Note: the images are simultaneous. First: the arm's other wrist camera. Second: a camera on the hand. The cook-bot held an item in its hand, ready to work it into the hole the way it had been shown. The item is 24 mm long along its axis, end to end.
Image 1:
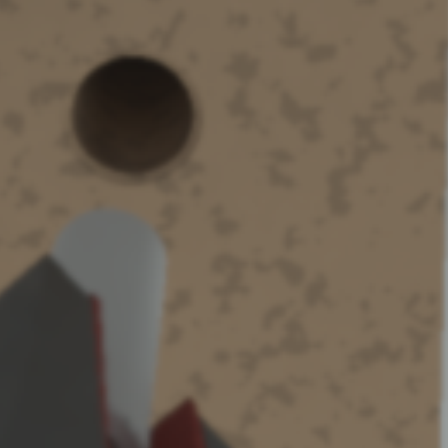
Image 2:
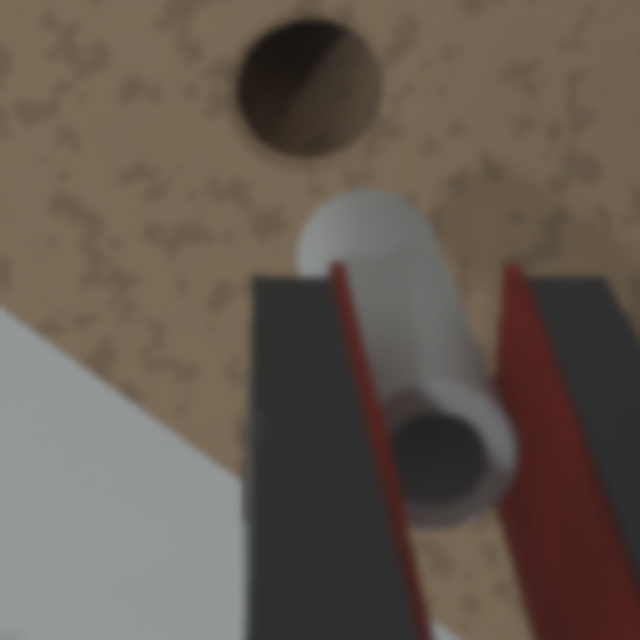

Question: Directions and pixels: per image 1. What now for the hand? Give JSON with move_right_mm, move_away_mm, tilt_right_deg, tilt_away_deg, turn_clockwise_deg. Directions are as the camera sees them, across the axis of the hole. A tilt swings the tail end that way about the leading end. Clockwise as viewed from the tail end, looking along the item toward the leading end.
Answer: {"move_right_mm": -0.1, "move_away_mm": 0.2, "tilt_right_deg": 0, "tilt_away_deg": 0, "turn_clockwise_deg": 0}
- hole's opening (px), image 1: [131, 118]
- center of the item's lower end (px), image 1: [108, 262]
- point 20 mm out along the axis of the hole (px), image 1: [112, 227]
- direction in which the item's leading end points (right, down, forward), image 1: [0.11, -0.52, 0.85]
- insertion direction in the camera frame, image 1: [0.11, -0.51, 0.85]
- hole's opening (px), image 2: [311, 92]
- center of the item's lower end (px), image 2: [366, 254]
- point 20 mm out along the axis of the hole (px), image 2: [352, 209]
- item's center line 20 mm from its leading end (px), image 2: [423, 421]
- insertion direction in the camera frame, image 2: [-0.02, -0.32, 0.95]
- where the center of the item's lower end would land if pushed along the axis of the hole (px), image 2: [310, 95]
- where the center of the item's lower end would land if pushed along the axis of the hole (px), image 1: [134, 116]
